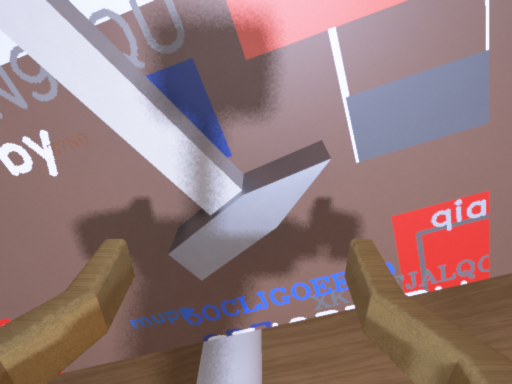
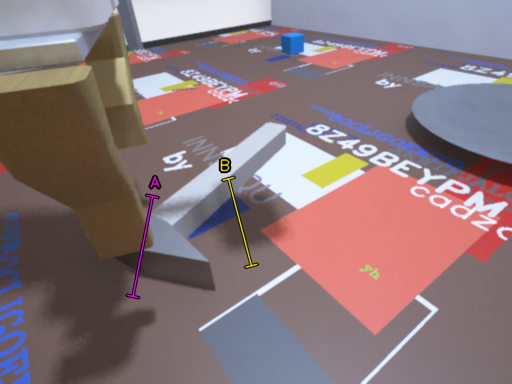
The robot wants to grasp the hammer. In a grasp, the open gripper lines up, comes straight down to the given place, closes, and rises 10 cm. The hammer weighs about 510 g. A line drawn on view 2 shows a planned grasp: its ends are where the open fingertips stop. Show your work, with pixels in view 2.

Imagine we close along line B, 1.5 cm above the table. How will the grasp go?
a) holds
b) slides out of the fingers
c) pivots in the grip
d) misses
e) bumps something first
Open fingertips: [228, 178] and [251, 265]
Way in: a finger hits the hammer at [214, 175].
Answer: e
